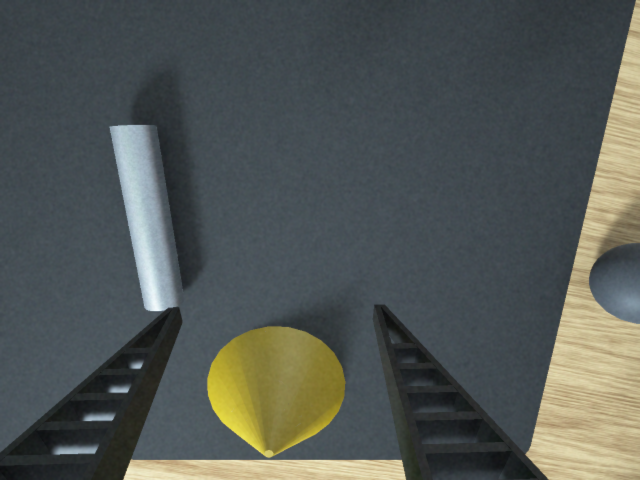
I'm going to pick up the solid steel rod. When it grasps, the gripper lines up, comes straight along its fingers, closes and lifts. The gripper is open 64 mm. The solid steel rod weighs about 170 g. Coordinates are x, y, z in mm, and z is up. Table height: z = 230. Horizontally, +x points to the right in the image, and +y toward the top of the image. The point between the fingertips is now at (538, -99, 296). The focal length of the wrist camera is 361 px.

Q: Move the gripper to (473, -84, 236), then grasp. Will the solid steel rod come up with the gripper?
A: Yes

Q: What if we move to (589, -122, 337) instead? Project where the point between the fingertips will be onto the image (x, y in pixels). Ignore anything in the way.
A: (476, 474)

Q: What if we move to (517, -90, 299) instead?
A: (208, 292)

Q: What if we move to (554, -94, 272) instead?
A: (321, 273)
